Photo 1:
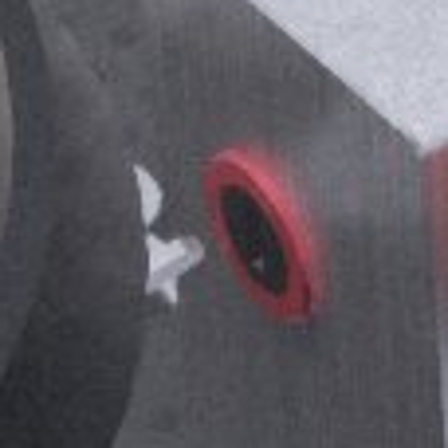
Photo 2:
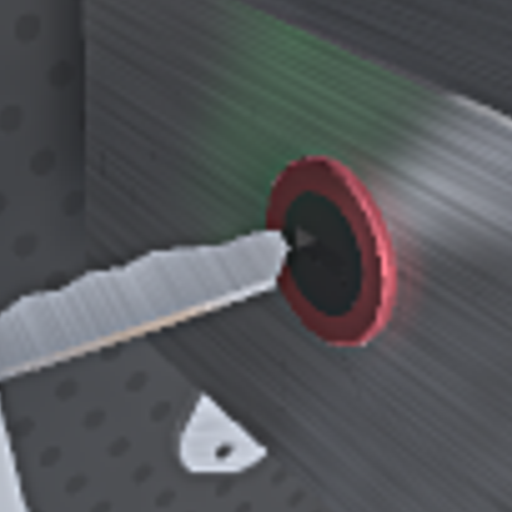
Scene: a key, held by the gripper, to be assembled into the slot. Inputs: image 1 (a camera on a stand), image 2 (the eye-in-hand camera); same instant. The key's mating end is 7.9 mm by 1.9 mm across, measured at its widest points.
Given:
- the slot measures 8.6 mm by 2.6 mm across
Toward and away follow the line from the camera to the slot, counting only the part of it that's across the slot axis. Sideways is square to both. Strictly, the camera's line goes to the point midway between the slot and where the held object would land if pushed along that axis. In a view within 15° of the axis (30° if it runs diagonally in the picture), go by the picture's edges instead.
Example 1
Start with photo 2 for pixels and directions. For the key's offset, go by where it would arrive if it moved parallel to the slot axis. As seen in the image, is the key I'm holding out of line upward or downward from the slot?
upward
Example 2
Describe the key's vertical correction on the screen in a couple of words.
Move it down
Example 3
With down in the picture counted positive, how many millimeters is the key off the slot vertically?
-2.5 mm
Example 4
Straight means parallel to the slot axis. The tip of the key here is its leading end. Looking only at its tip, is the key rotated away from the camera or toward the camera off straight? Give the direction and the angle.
Toward the camera, 4°
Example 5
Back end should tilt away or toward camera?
toward
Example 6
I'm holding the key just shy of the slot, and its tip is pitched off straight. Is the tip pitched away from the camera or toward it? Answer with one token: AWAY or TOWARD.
TOWARD
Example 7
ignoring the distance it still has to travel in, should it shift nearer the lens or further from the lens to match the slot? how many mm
further from the lens, 1.7 mm
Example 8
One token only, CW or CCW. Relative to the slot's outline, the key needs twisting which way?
CCW
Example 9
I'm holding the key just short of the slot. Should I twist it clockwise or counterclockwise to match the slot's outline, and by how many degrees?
Counterclockwise, 25 degrees.
